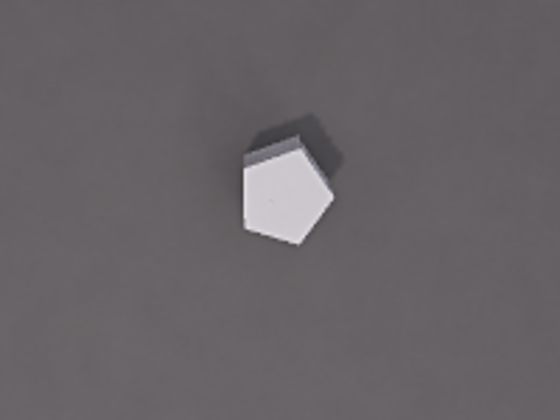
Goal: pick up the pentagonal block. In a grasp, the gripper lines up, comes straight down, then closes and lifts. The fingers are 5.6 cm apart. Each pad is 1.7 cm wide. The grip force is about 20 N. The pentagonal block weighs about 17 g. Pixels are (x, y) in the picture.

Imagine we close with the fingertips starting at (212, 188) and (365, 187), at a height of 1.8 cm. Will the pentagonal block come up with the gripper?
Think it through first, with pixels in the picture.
Way in: clear.
The fingers overlap it by 0.6 cm from their tips.
Width at the pads: 3.2 cm
Once gripped, the pads press on it head-on.
Weight: about 17 g
Center of mass: (283, 190), 0.2 cm horizontally from the middle of where it's gripped
The pads can hold that.
Answer: Yes.
